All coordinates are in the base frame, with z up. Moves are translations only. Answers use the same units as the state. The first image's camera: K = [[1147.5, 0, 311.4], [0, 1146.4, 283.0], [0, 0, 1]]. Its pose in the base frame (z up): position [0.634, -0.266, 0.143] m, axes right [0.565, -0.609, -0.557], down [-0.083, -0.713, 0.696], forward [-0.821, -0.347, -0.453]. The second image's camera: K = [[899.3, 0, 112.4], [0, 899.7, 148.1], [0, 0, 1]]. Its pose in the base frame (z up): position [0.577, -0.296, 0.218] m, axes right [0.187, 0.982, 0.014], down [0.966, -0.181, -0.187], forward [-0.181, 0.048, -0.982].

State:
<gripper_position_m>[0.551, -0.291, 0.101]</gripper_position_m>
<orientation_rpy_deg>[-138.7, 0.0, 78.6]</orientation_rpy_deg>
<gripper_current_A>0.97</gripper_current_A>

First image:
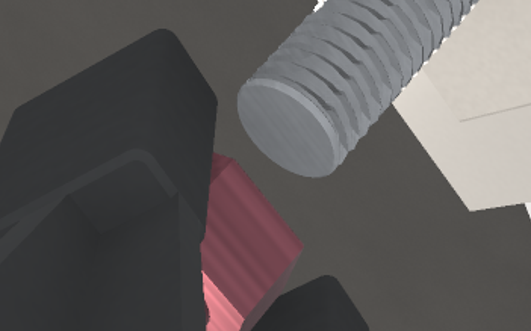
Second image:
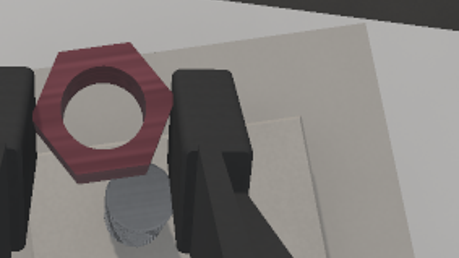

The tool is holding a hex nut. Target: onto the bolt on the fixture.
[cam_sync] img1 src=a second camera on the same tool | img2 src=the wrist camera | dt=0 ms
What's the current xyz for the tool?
[0.551, -0.291, 0.101]
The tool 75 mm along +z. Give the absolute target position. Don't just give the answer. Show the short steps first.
Now at [0.551, -0.291, 0.101]
Move by [0.000, 0.000, 0.075]
x: 0.551 + 0.000 = 0.551
y: -0.291 + 0.000 = -0.291
z: 0.101 + 0.075 = 0.176
Answer: [0.551, -0.291, 0.176]
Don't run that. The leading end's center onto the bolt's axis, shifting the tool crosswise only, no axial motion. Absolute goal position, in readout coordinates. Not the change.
[0.561, -0.288, 0.101]
